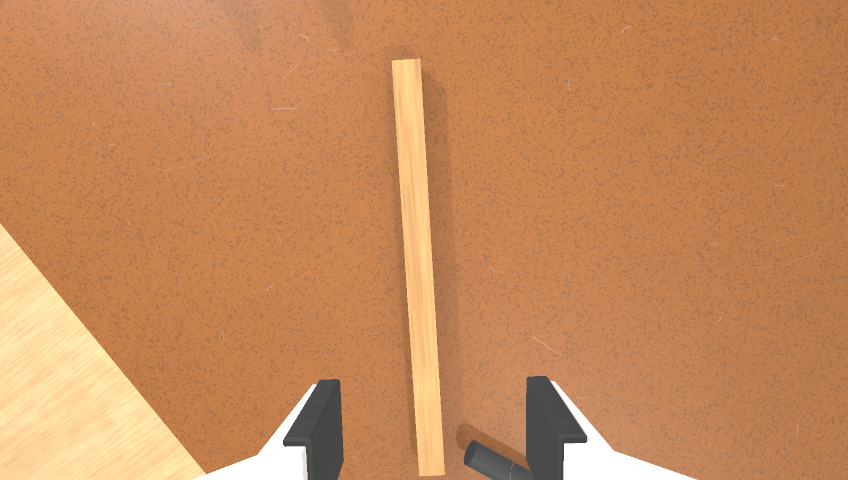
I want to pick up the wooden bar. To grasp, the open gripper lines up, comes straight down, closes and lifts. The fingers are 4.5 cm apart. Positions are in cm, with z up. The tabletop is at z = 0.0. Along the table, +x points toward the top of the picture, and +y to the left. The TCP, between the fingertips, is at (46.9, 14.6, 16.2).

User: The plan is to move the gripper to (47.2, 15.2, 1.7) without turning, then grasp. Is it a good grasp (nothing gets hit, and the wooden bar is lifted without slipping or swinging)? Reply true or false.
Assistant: false

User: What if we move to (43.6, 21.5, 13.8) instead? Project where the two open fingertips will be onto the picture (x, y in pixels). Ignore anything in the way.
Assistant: (143, 475) and (284, 473)

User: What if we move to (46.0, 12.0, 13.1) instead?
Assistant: (443, 395) and (582, 393)

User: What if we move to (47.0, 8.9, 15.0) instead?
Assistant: (559, 393) and (726, 391)

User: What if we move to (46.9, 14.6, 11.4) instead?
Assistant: (371, 347) and (494, 346)

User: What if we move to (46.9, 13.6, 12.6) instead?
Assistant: (395, 360) and (528, 358)

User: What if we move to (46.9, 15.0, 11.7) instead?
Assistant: (357, 351) and (482, 349)
